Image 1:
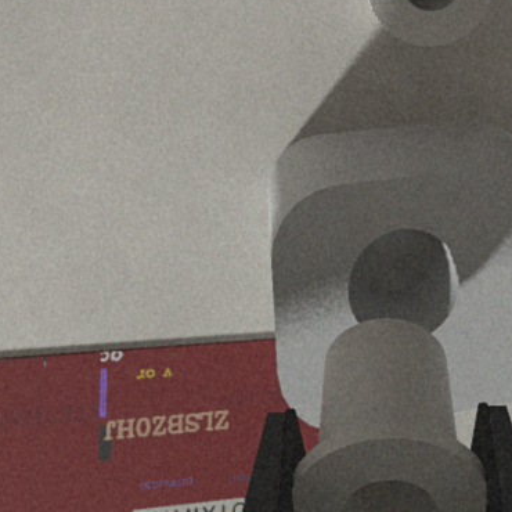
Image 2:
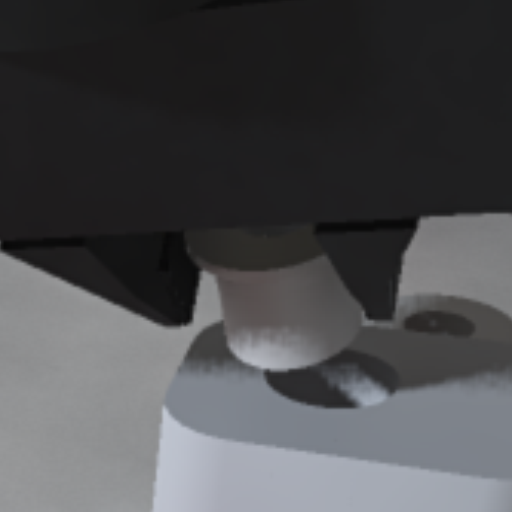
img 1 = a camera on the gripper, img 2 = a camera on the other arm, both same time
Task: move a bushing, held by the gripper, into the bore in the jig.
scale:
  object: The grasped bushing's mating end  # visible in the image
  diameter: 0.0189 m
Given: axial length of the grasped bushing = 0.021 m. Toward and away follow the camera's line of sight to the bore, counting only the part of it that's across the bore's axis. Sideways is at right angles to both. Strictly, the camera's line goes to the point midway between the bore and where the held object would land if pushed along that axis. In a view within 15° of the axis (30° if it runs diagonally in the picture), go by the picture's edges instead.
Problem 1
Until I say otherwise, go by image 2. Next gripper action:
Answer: Swing the bushing's back end 11.8 degrees to the right and 16.4 degrees away from the viewer, pivoting on its leading end. Shift the bushing 6.5 mm to the right and 5.9 mm away from the viewer. Then push it straight in.
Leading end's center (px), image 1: (385, 367)
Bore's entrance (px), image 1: (404, 285)
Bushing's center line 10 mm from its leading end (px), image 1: (387, 430)
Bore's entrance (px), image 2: (331, 377)
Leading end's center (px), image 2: (293, 324)
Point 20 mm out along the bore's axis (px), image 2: (353, 250)
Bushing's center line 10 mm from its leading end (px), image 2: (286, 270)
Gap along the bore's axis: 10.9 mm
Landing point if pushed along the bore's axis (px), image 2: (283, 391)
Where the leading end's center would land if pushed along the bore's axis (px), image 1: (373, 329)
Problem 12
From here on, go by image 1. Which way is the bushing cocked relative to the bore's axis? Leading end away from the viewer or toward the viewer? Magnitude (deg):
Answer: 13.7 degrees toward
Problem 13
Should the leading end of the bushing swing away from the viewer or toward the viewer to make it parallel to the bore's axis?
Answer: Away
